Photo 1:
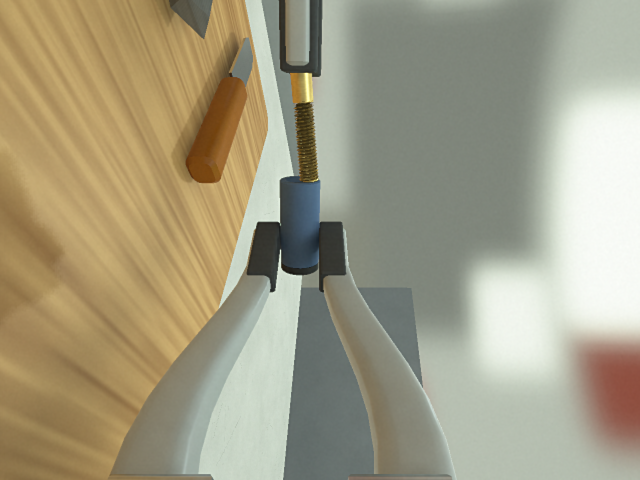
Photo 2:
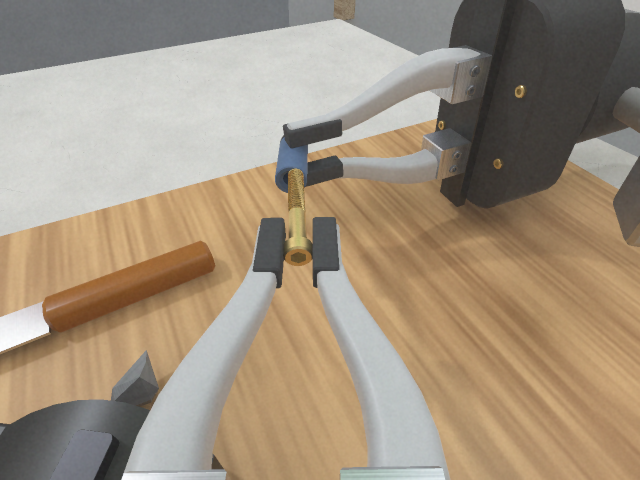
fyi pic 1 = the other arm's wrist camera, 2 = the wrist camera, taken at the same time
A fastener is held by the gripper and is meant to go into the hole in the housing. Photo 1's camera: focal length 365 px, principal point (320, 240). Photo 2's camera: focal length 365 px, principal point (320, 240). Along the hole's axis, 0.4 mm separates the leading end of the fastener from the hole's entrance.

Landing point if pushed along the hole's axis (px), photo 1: (309, 181)
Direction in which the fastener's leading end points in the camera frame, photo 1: [0.06, 0.91, 0.40]
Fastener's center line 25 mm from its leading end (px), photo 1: (302, 91)
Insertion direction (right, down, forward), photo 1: [-0.02, 0.93, 0.36]
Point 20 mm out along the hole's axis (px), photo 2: (288, 212)
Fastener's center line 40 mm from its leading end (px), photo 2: (298, 252)
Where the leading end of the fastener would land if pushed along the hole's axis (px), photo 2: (295, 174)
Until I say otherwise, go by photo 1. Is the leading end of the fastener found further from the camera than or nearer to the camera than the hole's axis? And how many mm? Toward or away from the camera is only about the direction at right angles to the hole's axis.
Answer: Nearer, 2.3 mm
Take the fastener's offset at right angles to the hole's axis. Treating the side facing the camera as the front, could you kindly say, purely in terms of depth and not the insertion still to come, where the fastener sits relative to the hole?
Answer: In front of it
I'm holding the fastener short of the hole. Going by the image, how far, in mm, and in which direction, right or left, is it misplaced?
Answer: 2.8 mm, right
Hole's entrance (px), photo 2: (290, 180)
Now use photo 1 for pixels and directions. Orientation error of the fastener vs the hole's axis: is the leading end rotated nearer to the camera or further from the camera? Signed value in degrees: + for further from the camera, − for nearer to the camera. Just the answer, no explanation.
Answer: 2.6
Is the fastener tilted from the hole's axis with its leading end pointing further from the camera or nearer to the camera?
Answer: Further
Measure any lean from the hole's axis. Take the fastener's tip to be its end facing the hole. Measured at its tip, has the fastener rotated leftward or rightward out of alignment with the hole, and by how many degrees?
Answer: Rightward, 4.9°
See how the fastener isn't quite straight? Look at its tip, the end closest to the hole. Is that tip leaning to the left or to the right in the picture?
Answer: Right
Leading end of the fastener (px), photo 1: (309, 180)
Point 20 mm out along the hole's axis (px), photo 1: (300, 110)
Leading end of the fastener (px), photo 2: (295, 174)
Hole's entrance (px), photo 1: (299, 179)
